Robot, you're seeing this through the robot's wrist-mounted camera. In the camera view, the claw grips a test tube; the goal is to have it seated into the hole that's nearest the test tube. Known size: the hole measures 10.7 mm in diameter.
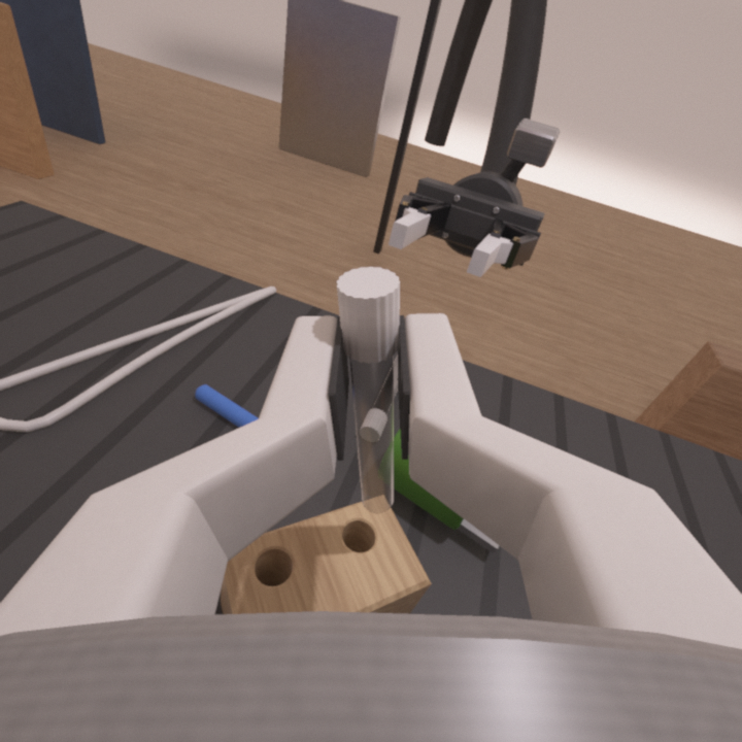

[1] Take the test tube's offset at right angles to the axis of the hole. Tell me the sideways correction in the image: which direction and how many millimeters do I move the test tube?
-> Left, 1 mm
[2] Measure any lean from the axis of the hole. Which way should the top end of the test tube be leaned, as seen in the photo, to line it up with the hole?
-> Right
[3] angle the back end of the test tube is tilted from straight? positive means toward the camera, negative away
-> +5°
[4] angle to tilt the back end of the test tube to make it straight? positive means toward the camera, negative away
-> -5°
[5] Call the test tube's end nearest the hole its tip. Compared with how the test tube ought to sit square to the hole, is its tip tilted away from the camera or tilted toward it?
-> Away from the camera
